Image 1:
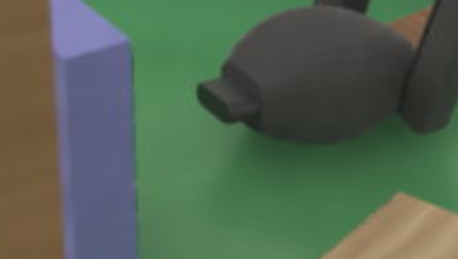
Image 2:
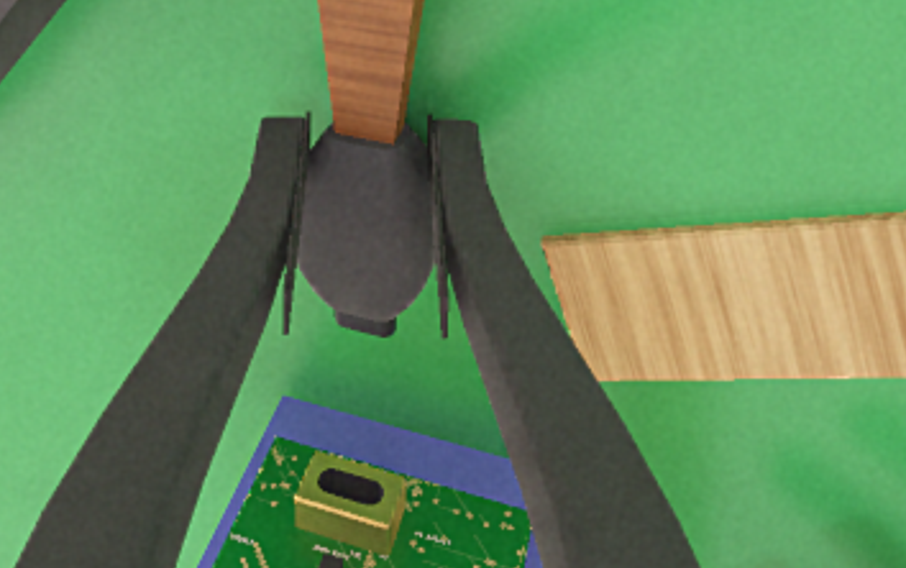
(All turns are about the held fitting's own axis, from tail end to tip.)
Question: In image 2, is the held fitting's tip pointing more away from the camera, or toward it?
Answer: away
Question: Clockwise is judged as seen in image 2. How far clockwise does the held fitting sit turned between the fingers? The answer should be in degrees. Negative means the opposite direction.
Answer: 18
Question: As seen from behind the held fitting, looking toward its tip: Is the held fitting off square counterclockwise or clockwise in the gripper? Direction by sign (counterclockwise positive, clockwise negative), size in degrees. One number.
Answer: -18
